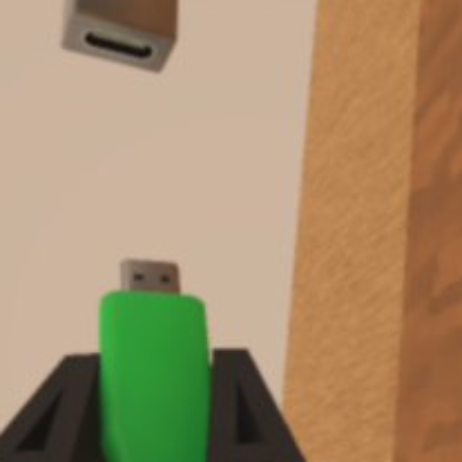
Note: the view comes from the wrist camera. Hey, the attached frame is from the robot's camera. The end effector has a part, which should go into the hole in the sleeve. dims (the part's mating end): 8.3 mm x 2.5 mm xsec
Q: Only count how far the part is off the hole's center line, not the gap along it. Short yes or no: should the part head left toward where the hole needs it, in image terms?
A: Yes
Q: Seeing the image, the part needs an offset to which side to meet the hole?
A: The left
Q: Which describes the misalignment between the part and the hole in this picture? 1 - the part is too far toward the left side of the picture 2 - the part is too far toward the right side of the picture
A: 2
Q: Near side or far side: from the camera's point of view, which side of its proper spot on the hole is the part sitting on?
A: Far side
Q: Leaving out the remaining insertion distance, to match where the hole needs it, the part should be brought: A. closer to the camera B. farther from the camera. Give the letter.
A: A
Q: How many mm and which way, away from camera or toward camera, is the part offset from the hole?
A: 23.6 mm away from the camera.
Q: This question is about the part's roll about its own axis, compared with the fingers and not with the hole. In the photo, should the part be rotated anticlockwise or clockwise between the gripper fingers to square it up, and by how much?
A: It should be rotated 17° anticlockwise between the fingers.
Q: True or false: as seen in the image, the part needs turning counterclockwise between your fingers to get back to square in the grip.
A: True
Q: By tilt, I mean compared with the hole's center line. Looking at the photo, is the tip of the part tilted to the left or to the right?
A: To the left.
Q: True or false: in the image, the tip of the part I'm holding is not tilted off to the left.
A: False
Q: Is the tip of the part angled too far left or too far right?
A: Too far left
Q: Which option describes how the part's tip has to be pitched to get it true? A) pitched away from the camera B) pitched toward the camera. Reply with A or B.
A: B
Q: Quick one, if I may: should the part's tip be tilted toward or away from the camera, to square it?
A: Toward
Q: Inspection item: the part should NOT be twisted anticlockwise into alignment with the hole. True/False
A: True
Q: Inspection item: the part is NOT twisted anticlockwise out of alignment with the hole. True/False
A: False
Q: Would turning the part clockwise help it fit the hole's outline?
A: Yes.
